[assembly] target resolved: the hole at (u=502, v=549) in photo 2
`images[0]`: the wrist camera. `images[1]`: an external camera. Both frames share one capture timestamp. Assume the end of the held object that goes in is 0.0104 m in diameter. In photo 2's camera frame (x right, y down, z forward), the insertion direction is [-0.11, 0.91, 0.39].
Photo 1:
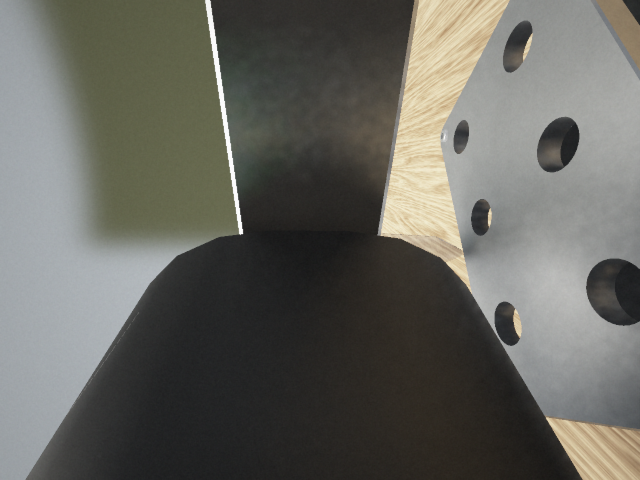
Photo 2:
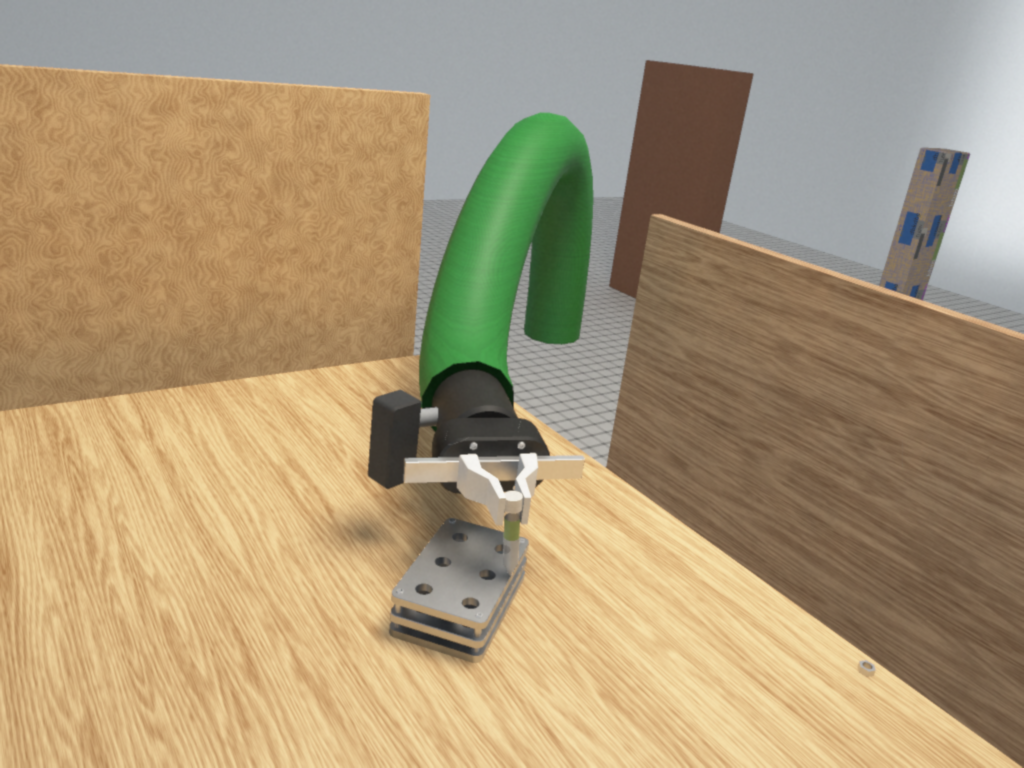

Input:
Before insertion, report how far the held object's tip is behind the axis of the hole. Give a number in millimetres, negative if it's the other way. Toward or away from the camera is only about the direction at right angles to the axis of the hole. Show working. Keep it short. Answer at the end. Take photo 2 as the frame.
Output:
Photo 2: leading end at (510, 574), hole at (502, 549)
Photo 1: leading end at (460, 252), hole at (506, 323)
Let g be the gap along the axis, d the offset away from photo 2's camera, and s the offset to the right in photo 2
s ≈ 7.5 mm
In photo 2 it looks -15.4 mm out along the axis: 0.82 g + 0.57 d = -15.4
In photo 1 it looks -23.2 mm across the axis (down is positive): 0.92 d + 0.4 s = -23.2
Solving: g = 1.0 mm, d = -28.5 mm
=> -28.5
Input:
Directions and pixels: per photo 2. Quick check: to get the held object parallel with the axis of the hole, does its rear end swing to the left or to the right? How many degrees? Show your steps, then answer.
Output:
Leading end at (510, 574)
50 mm back along its center line: (512, 509)
If it were straight, that would be at (518, 510)
The difference has a component of 6.3 px to the left
At about 1.56 px/mm, that's 6.3 / 1.56 = 4.0 mm
Its rear end leans asin(4.0 / 50) = 5° that way, so its leading end points to the right
=> right, 5°
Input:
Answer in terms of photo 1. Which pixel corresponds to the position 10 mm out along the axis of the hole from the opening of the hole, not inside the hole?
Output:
(469, 323)
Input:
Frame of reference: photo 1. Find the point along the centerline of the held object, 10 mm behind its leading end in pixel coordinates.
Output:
(432, 251)
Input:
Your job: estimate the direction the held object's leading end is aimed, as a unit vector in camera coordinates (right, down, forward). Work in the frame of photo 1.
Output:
[0.99, 0.06, 0.09]
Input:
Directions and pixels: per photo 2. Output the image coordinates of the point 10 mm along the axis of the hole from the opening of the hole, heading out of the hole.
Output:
(504, 537)
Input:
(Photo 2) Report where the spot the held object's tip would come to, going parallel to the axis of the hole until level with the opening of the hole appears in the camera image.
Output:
(510, 575)
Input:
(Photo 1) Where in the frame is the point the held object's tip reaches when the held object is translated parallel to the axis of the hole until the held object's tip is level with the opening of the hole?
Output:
(463, 252)
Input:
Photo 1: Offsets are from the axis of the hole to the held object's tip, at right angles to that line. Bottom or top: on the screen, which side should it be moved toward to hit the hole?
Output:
bottom
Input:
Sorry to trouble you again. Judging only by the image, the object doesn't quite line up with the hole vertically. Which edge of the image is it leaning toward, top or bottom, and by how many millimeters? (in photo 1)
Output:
Top, 20.8 mm
